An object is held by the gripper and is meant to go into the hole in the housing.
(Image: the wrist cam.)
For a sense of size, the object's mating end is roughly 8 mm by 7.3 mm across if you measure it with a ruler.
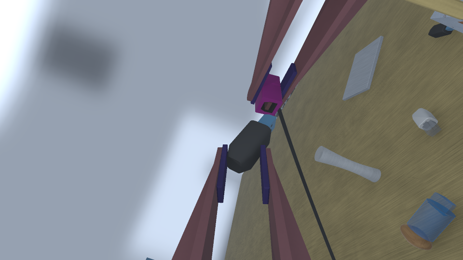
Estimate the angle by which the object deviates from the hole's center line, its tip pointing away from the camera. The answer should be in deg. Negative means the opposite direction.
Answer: 12.8
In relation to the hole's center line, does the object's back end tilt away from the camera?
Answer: No
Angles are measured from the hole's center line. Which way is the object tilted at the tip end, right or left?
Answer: Right
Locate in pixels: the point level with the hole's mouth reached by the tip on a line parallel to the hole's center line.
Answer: (268, 107)
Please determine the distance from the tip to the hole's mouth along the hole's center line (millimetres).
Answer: 10.1 mm
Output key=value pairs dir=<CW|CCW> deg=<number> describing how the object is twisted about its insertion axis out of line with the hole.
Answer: dir=CCW deg=17.9
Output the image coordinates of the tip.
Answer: (269, 120)
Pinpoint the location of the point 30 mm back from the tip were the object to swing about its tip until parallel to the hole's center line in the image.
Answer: (272, 166)
